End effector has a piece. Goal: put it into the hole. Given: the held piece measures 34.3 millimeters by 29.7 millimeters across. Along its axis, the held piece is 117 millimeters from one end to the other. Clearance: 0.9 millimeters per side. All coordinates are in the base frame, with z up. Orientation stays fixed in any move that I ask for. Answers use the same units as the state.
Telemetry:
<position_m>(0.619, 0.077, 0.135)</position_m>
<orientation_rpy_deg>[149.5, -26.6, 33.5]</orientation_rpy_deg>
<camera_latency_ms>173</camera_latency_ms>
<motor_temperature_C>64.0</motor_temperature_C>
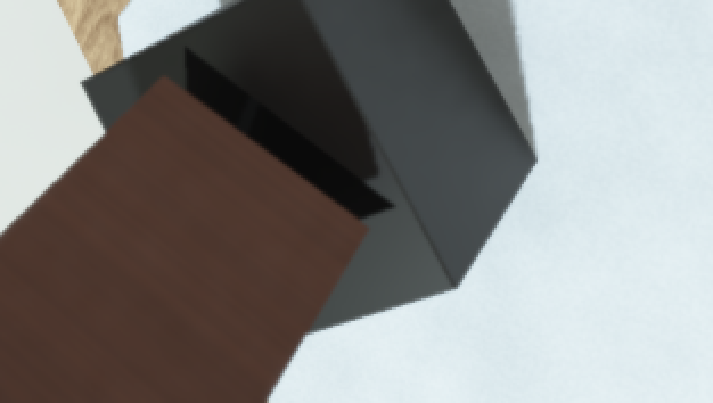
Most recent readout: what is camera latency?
173 ms
